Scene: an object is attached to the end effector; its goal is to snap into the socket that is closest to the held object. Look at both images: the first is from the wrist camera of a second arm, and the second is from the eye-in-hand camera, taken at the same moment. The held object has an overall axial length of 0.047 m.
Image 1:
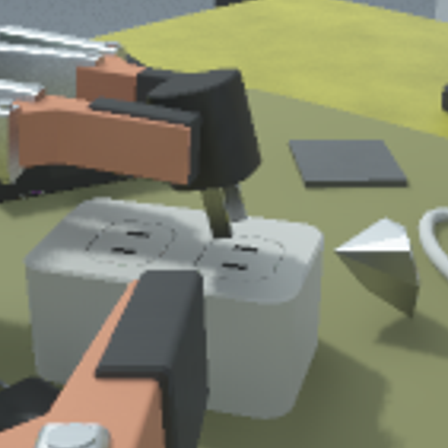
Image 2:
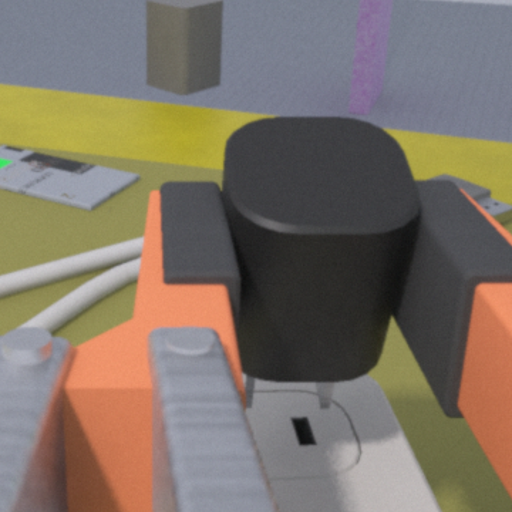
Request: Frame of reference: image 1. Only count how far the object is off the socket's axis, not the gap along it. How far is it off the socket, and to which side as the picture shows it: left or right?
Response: 3.1 mm to the left

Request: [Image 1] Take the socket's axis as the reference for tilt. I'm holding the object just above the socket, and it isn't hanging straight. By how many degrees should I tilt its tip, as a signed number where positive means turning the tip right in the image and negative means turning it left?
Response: -14°

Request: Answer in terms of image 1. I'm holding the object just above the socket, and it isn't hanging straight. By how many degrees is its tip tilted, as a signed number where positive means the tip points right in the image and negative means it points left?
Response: 14°

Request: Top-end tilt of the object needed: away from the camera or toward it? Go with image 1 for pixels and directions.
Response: The top end needs tilting 4° toward the camera.

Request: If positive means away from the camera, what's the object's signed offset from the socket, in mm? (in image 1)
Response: -0.9 mm

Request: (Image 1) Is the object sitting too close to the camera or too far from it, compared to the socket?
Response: Too close

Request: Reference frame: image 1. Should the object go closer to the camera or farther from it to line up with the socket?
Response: Farther

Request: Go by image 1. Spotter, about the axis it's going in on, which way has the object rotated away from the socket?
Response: Clockwise

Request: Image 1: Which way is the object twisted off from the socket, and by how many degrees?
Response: Clockwise, 3°

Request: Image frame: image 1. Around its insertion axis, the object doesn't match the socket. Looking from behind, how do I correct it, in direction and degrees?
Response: Counter-clockwise by 3°
